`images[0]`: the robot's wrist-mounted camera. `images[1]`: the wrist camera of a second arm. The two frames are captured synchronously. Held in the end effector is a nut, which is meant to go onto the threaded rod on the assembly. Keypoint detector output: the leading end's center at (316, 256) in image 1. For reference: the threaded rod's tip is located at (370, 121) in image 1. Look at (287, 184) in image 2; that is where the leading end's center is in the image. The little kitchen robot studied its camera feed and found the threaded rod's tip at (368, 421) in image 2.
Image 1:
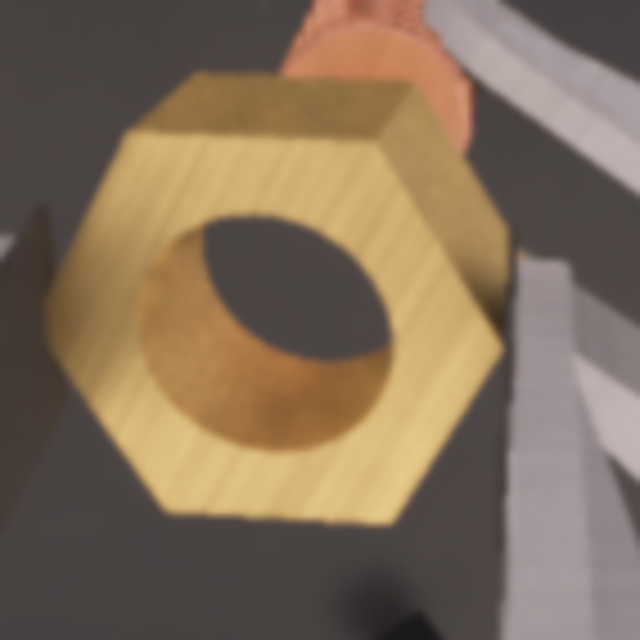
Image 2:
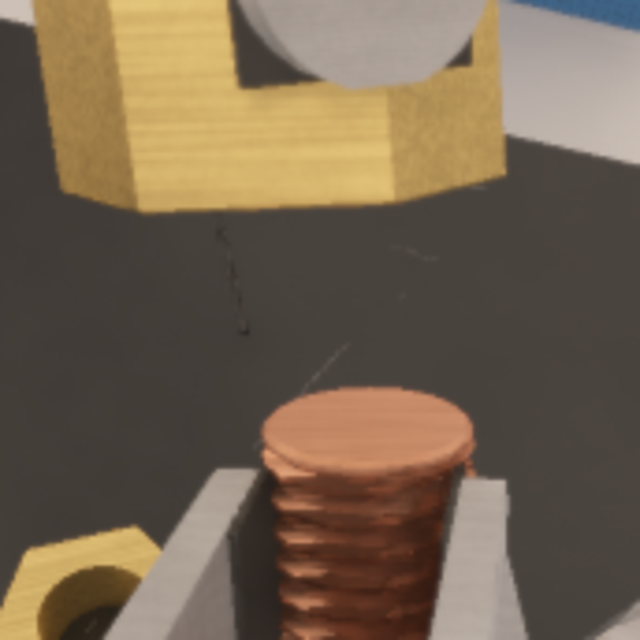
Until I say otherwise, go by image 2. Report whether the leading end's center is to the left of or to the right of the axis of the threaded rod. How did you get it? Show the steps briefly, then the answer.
Leading end at (287, 184), threaded rod at (368, 421)
Gap along the axis ≈ 26.2 mm
Pushed straight on, it lands at (300, 423)
Its miss has a component of 68.1 px to the left
Scale that way ≈ 9.21 px/mm
Offset = 68.1 / 9.21 = 7.4 mm
Answer: Left

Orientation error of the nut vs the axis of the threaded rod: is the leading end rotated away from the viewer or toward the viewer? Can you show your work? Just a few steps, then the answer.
If it were straight, the nut would be seen about 78° from end-on
It's seen about 84° from end-on
Its tail end leans 84 - 78 = 6° away from the viewer, so its leading end points toward the viewer
Answer: Toward

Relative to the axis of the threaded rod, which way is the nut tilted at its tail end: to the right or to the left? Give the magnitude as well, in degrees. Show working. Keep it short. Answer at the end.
Leading end at (287, 184)
10 mm back along its center line: (277, 81)
If it were straight, that would be at (282, 82)
The difference has a component of 5.3 px to the left
At about 10.38 px/mm, that's 5.3 / 10.38 = 0.5 mm
Its tail end leans asin(0.5 / 10) = 3° that way, so its leading end points to the right
Answer: 3 deg left

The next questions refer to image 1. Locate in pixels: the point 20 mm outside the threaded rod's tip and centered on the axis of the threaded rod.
(353, 176)

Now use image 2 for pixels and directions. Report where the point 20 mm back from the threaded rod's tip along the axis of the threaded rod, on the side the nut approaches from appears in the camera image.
(363, 244)

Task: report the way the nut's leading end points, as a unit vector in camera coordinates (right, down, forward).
[0.02, 0.94, 0.35]

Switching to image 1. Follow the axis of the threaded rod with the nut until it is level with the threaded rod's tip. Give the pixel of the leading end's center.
(343, 174)

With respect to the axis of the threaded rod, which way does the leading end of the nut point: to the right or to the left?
Right

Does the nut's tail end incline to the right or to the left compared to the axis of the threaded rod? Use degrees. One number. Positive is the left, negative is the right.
6
